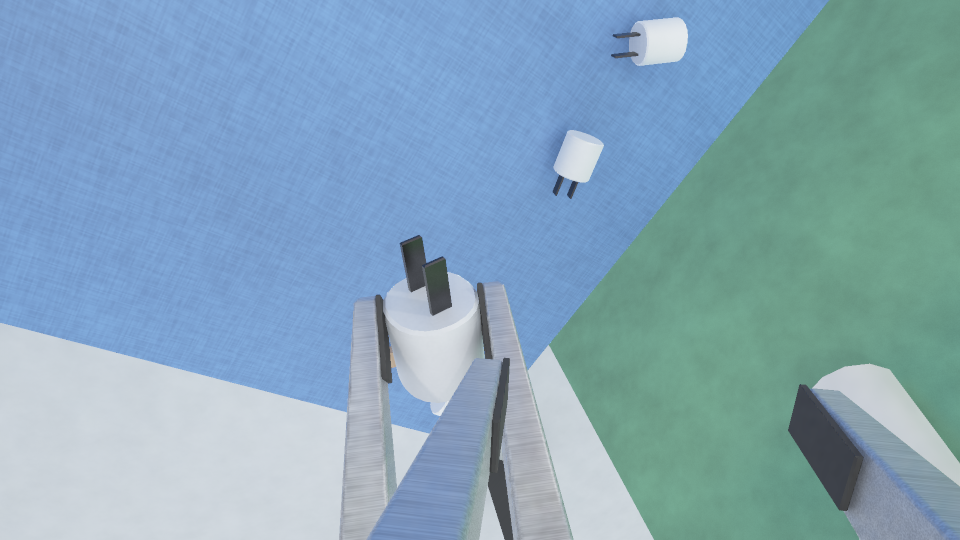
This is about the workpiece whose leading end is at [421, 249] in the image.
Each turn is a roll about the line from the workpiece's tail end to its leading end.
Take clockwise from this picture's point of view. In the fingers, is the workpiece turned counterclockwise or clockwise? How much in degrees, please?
27° counterclockwise
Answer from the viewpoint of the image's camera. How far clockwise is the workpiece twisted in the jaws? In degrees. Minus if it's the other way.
-27
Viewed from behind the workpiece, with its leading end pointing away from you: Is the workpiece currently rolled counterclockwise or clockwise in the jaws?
Clockwise
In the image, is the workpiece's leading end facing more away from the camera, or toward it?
Toward
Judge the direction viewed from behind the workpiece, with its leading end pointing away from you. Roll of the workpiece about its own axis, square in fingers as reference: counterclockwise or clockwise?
Clockwise
